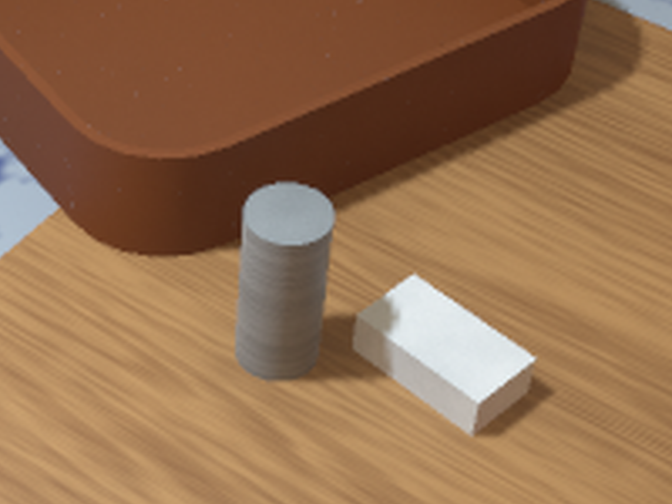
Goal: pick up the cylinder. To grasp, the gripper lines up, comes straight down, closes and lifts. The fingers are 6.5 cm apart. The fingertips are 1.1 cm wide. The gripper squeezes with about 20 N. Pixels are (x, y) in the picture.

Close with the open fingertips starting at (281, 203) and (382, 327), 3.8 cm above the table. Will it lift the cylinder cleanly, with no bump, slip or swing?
No
